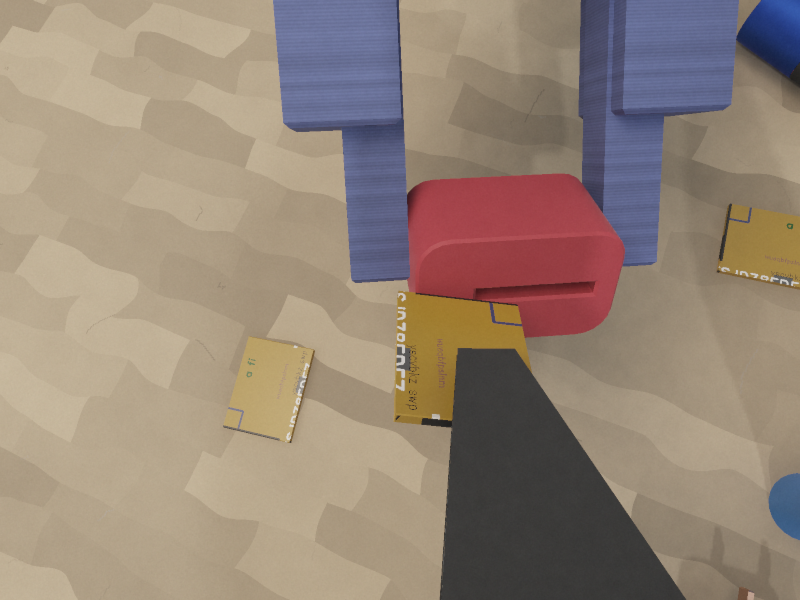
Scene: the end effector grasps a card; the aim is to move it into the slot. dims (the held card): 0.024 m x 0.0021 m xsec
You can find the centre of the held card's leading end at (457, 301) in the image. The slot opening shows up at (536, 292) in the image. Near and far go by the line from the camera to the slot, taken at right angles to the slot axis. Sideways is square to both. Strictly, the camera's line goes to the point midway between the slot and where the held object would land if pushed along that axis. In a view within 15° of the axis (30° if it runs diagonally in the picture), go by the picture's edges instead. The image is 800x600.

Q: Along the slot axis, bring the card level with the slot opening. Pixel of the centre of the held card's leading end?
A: (456, 296)
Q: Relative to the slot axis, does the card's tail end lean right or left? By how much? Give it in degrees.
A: Left, 6°
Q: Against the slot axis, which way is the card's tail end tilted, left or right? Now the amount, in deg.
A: Left, 6°
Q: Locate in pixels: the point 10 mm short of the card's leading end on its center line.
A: (460, 334)
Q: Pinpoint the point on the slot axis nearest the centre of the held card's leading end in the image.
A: (538, 297)
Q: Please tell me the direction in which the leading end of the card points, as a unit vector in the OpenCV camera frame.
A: [0.01, -0.62, 0.78]
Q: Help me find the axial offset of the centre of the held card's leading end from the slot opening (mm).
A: 1.5 mm
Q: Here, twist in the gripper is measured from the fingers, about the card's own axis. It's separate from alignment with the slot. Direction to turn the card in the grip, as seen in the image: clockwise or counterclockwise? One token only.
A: counterclockwise
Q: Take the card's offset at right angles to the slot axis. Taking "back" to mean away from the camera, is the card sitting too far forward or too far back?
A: too far forward
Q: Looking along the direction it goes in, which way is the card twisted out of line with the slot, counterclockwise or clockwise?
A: It's twisted 8° clockwise out of line.
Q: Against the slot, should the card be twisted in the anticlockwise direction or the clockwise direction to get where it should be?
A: anticlockwise
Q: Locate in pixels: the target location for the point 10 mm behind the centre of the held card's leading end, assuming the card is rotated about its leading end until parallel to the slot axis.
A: (466, 334)
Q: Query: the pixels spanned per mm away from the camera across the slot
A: 3.7
